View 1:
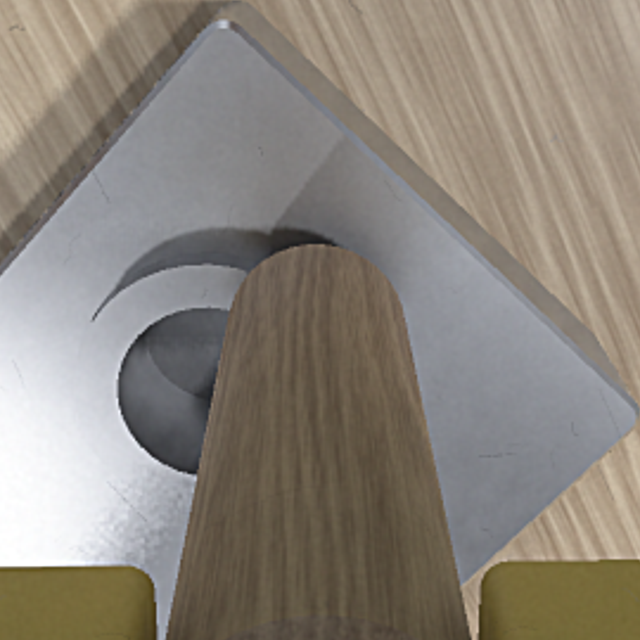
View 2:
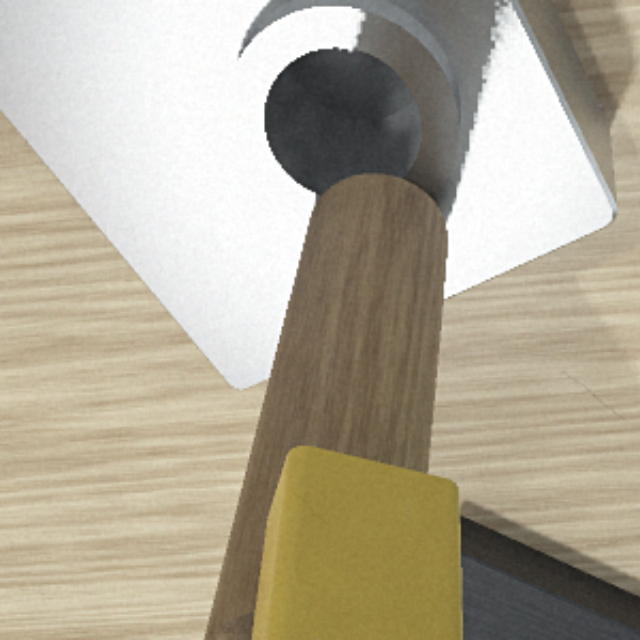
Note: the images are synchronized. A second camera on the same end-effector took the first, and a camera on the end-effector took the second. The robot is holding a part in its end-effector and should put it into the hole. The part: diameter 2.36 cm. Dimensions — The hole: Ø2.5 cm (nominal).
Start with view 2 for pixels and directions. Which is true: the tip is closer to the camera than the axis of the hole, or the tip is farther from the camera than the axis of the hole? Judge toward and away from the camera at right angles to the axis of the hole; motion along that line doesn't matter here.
Farther
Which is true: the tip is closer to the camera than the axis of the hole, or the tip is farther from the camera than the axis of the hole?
Farther
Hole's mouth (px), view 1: [209, 394]
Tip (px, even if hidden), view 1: [317, 326]
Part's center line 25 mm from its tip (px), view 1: [317, 393]
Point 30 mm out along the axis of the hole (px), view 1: [190, 487]
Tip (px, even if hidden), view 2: [379, 233]
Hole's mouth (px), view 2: [342, 127]
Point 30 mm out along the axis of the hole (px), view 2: [318, 227]
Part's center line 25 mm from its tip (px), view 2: [364, 319]
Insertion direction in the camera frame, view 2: [0.06, -0.73, 0.68]
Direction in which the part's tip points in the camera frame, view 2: [0.06, -0.73, 0.68]
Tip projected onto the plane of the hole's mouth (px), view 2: [379, 228]
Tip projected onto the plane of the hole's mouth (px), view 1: [317, 322]
